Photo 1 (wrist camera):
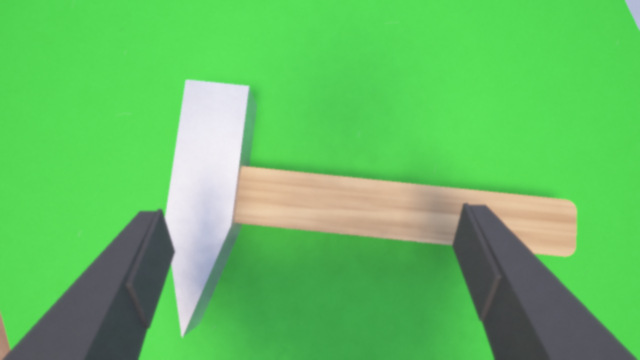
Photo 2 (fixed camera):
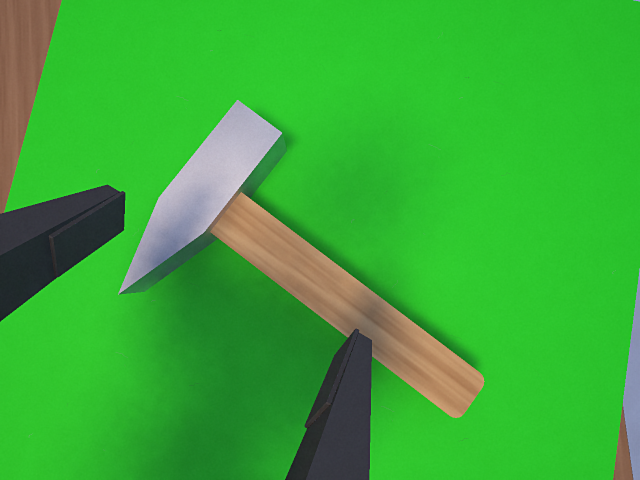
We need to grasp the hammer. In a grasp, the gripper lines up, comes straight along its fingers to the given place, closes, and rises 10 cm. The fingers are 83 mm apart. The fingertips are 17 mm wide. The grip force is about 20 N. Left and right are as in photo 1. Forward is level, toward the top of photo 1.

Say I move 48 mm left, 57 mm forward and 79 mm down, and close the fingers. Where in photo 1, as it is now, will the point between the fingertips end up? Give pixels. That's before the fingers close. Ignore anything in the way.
(215, 114)

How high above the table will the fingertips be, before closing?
18 mm

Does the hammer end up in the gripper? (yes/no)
yes

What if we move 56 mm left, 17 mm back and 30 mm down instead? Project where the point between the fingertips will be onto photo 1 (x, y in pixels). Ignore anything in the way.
(153, 278)

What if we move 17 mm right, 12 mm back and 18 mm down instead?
(367, 265)

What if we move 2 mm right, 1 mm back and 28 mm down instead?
(318, 231)

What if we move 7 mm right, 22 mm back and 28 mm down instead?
(334, 292)
